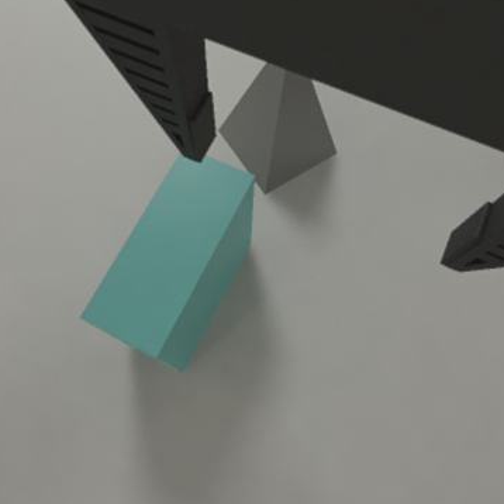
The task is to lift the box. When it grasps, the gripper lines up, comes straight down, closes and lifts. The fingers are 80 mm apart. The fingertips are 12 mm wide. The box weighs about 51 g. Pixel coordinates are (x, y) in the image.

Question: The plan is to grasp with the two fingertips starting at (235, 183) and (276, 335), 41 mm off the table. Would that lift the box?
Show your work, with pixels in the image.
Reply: Way in: clear.
The fingers overlap it by 29 mm from their tips.
They only catch its edge, so the first finger pushes it aside.
Answer: No.
